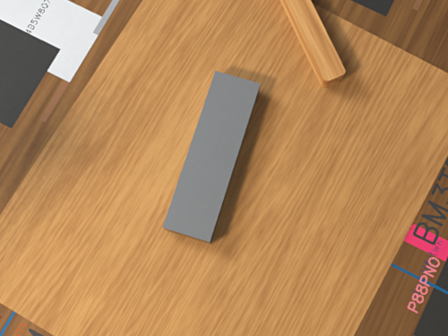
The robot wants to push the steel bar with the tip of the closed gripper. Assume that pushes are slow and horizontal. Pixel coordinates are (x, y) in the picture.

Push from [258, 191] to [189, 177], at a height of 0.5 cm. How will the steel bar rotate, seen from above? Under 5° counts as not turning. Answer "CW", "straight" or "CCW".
CW
